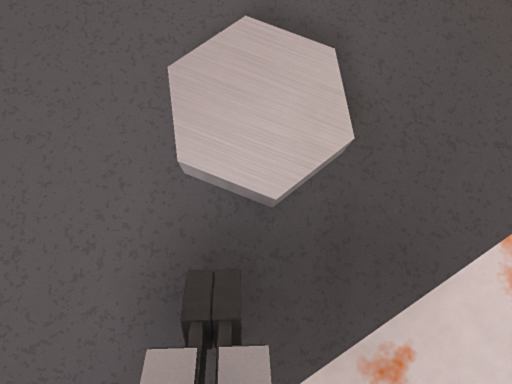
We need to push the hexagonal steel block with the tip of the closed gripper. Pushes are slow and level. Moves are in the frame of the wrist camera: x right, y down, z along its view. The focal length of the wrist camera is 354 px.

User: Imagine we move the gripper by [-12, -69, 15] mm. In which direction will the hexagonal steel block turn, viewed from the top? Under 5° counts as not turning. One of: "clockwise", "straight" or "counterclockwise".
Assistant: clockwise
